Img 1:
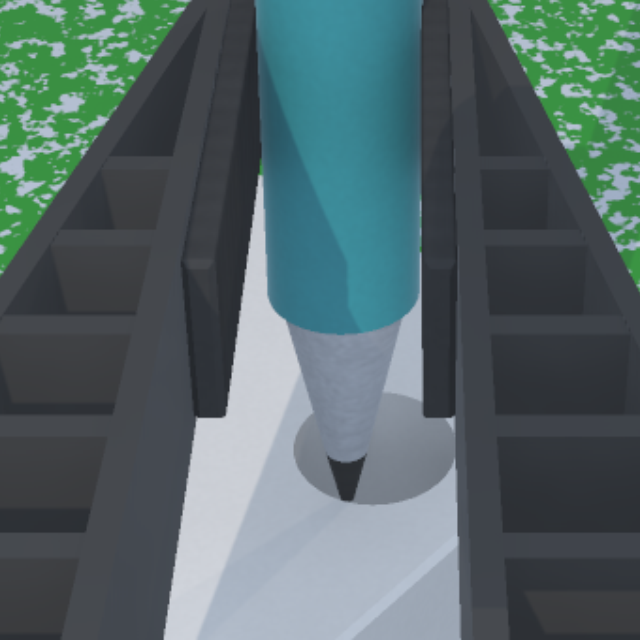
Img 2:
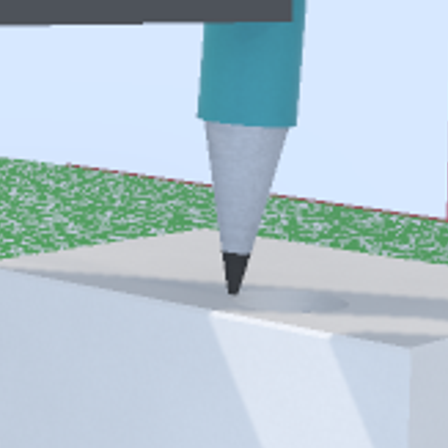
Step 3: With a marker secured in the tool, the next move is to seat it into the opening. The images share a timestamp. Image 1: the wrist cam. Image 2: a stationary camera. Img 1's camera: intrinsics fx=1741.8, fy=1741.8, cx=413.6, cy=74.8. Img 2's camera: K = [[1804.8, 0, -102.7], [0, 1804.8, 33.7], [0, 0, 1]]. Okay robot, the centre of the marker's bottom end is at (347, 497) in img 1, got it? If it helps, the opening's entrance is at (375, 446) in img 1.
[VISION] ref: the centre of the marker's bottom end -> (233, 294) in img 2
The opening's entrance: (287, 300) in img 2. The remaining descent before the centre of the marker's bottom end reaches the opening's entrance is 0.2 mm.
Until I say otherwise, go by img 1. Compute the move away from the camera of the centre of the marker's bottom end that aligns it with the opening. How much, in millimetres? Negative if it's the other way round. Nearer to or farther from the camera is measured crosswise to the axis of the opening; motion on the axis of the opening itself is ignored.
7.6
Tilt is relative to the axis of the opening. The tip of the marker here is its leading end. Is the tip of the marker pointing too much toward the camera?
Yes
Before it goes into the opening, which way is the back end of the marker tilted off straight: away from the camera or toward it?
The back end is tilted 2.8° away from the camera.
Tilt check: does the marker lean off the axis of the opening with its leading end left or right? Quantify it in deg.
Left, 0.4°
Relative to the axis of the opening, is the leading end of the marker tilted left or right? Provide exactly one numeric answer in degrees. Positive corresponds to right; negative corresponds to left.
-0.4
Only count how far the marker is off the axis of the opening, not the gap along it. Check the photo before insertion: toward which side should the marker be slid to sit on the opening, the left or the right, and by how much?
The right, 3.0 mm
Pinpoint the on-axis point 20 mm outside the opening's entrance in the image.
(372, 296)
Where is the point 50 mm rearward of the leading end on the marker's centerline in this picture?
(339, 63)
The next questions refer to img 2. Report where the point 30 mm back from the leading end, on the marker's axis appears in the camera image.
(248, 92)
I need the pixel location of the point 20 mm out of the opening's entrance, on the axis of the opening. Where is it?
(291, 164)
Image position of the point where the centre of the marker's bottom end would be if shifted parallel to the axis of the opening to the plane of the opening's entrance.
(233, 295)
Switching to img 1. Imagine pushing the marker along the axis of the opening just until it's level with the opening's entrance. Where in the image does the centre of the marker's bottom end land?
(347, 498)
